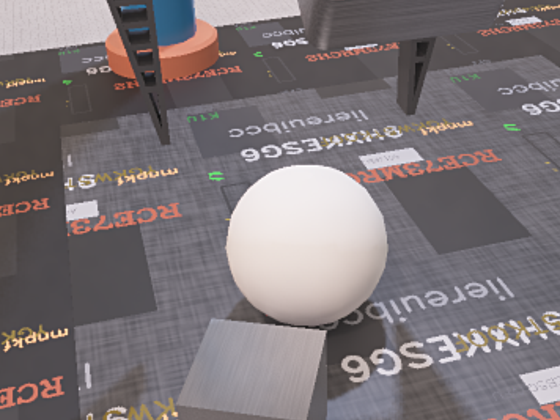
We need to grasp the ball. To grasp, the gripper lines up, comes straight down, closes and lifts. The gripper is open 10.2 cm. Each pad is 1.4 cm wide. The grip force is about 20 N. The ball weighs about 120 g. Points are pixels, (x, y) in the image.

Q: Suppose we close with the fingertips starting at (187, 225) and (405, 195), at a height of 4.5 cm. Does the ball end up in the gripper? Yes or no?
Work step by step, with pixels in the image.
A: Way in: clear.
The fingers overlap it by 2.5 cm from their tips.
Width at the pads: 6.6 cm
Once gripped, the pads press on it about 15° from head-on.
Weight: about 120 g
Center of mass: (306, 244), 1.4 cm horizontally from the middle of where it's gripped
The pads can hold that.
Answer: Yes
